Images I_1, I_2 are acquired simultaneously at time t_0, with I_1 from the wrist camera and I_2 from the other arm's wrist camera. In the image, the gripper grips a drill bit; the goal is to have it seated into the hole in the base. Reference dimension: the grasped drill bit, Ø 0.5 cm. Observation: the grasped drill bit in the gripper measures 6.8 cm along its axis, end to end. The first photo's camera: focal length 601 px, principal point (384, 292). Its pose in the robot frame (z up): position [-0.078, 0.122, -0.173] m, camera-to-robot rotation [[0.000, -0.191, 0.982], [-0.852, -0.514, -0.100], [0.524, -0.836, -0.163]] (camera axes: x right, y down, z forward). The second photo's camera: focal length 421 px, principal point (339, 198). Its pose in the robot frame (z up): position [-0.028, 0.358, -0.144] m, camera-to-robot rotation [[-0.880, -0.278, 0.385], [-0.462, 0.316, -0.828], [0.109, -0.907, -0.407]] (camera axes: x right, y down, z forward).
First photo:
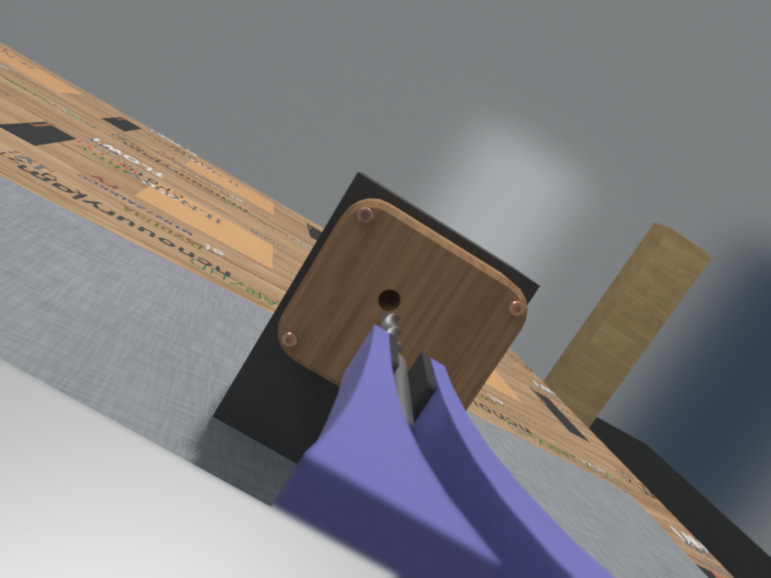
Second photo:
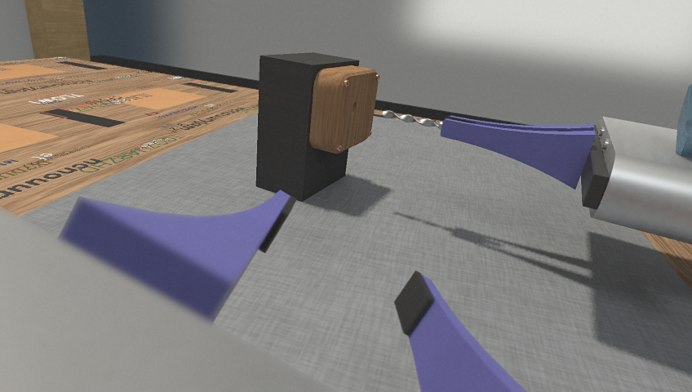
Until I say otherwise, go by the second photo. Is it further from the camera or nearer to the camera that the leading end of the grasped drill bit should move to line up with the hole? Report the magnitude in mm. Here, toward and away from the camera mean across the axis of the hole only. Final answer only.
0.1 mm further
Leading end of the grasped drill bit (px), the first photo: (389, 317)
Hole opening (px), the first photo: (389, 300)
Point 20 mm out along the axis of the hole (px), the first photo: (390, 317)
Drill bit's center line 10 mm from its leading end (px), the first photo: (390, 327)
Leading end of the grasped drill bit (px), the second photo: (383, 113)
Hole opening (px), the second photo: (355, 107)
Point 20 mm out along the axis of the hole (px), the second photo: (382, 113)
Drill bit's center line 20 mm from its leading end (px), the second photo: (412, 119)
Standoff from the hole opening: 20.5 mm
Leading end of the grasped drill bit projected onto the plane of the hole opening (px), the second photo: (355, 107)
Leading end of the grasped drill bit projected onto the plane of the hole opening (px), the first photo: (389, 300)
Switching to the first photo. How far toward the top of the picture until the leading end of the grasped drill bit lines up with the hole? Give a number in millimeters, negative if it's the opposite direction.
0.0
